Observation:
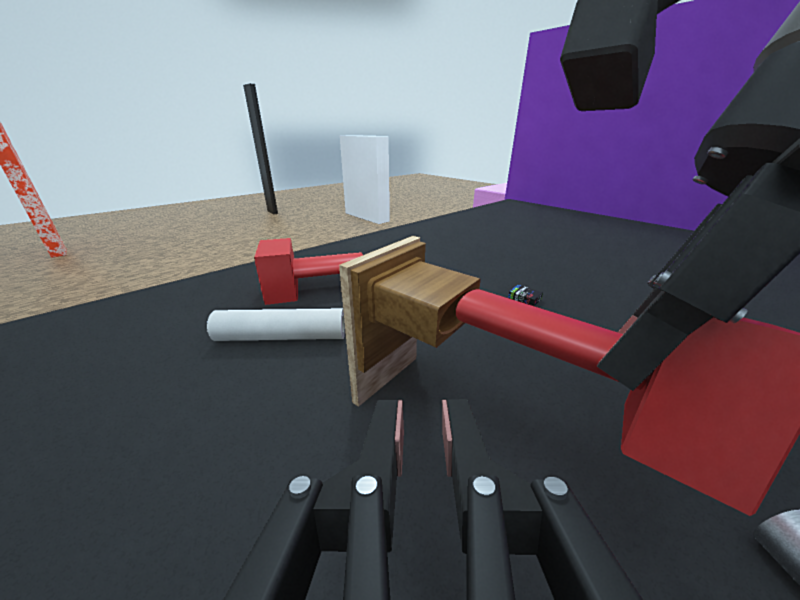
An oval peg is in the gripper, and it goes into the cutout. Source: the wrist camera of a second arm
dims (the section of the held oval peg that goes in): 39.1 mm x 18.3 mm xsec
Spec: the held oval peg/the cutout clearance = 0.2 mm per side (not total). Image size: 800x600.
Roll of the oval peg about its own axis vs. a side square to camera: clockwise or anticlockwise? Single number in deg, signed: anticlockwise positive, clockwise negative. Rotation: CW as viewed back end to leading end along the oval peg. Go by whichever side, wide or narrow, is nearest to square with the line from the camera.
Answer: 10.8

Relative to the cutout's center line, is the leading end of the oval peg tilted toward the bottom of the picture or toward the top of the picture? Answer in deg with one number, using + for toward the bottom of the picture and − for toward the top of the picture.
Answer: 0.0

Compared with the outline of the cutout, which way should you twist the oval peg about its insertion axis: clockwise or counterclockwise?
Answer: Twist it counterclockwise.

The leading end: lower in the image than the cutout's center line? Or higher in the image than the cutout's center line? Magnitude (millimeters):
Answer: higher, 5.4 mm

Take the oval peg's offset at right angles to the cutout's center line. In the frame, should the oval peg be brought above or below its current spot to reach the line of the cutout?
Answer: Below

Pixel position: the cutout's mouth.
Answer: (459, 311)

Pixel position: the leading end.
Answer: (472, 305)

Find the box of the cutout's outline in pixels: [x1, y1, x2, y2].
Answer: [440, 291, 476, 332]

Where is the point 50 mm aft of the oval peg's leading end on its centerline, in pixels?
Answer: (571, 340)

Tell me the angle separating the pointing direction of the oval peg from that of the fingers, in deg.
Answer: 73.3°

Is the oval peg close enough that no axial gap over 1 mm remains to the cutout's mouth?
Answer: no

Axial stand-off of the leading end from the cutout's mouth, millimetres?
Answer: 6.2 mm

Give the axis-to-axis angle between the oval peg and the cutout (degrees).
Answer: 0.0°
